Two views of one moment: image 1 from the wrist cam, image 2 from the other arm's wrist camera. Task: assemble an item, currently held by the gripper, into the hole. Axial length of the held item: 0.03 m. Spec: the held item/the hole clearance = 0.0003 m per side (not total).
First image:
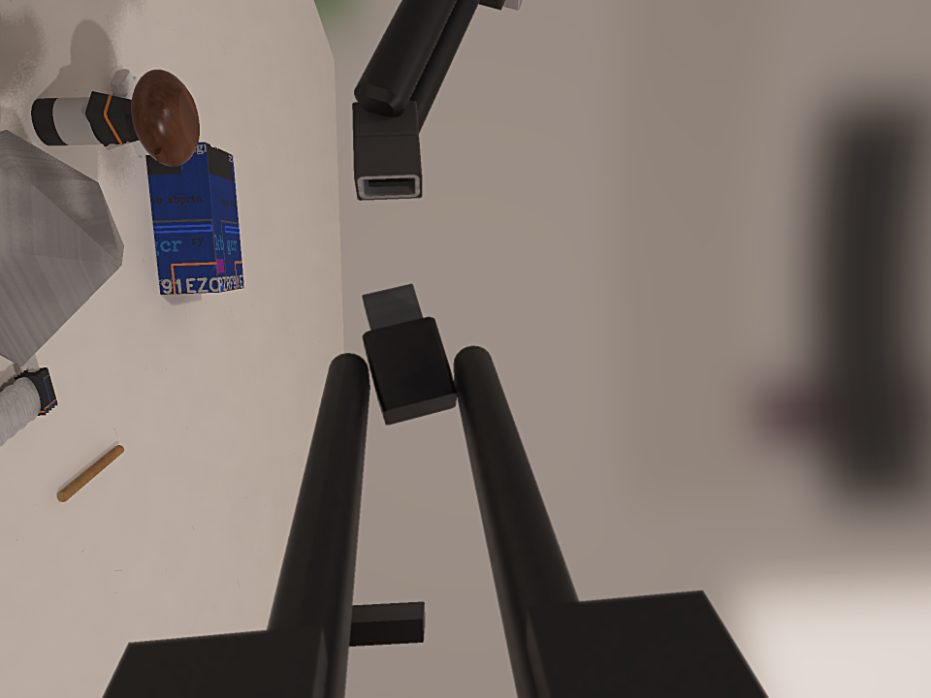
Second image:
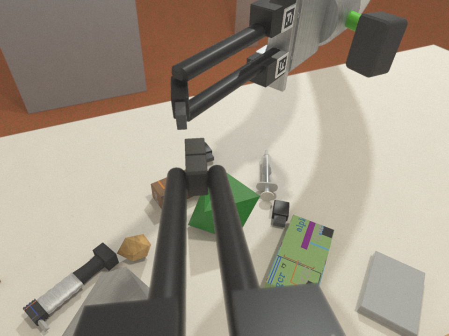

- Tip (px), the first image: [388, 294]
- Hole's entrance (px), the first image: [389, 186]
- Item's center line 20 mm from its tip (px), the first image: [409, 369]
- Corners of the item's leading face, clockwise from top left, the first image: [361, 294], [412, 282], [413, 294], [363, 306]
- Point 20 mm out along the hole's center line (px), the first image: [392, 256]
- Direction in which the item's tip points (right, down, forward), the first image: [-0.28, -0.88, 0.38]
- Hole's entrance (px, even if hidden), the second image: [195, 150]
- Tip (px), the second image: [181, 122]
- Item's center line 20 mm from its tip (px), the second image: [180, 97]
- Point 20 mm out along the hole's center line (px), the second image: [193, 126]
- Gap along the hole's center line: 26 mm
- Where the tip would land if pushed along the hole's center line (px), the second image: [182, 153]
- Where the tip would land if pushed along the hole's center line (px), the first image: [383, 204]
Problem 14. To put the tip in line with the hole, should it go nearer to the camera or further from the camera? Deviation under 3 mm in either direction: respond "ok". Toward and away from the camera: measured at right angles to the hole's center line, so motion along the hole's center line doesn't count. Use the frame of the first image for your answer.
Nearer
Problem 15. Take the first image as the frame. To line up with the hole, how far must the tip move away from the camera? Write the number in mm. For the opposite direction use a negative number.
-7
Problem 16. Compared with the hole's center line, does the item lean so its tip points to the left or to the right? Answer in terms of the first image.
Left
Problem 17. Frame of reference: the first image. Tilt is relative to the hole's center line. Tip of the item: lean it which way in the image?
Right
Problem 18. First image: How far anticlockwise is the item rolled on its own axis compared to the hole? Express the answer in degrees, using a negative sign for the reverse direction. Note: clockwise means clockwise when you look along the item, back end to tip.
0.0
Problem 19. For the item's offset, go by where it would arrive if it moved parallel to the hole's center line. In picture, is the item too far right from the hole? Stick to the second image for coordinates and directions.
No
